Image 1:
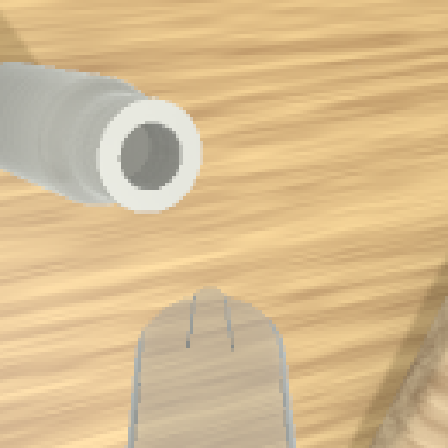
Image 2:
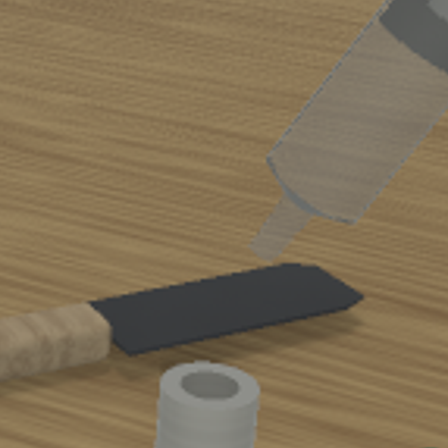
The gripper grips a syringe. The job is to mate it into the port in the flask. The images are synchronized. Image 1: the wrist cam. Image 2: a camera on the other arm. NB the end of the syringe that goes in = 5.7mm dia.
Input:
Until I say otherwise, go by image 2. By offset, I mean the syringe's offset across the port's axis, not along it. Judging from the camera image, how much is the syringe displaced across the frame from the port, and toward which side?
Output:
6 mm toward the right
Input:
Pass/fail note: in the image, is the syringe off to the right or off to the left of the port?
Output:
Off to the right
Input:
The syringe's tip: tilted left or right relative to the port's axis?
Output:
left
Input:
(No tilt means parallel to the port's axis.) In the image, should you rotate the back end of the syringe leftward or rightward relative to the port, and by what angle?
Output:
Leftward, 30°
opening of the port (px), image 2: (209, 385)
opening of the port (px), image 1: (151, 156)
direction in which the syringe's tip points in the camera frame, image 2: [-0.52, 0.76, 0.38]
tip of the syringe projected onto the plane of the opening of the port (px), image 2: (251, 345)
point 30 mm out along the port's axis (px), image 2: (225, 213)
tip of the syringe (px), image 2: (261, 253)
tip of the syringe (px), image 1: (209, 302)
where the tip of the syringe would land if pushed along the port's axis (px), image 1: (153, 274)
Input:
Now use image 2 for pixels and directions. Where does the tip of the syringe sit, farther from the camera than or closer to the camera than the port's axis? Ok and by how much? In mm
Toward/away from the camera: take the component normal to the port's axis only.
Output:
16 mm farther
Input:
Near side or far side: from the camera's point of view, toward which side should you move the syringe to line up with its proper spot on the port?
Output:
Near side
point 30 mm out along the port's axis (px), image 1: (260, 188)
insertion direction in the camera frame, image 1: [-0.44, -0.19, 0.88]
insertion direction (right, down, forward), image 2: [-0.01, 0.92, 0.40]
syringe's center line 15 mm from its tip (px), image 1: (210, 366)
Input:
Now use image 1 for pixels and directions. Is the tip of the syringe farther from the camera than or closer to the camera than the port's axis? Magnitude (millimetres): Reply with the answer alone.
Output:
7 mm farther
